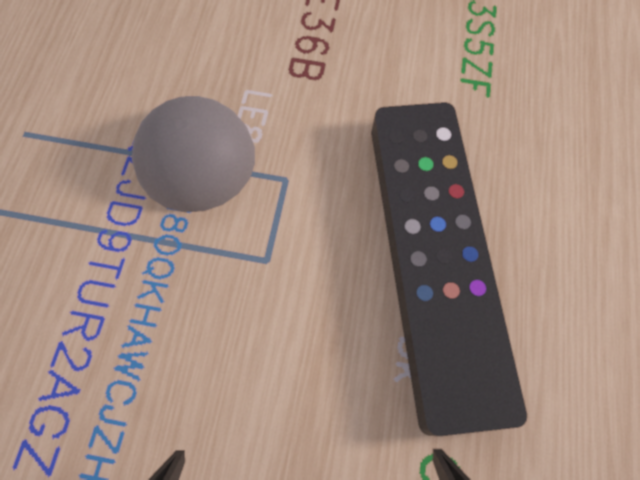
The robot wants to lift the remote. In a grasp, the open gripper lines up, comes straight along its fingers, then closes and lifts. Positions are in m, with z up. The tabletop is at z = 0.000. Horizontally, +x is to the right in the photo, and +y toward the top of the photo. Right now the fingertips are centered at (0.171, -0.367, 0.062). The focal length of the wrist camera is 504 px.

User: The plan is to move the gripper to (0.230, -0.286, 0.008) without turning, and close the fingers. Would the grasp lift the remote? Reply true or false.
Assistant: true

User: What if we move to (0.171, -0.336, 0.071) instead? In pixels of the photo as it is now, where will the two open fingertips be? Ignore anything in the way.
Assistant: (187, 352) and (431, 351)

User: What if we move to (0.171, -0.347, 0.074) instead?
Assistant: (182, 385) and (436, 385)

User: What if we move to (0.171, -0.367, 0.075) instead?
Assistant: (174, 457) and (442, 456)
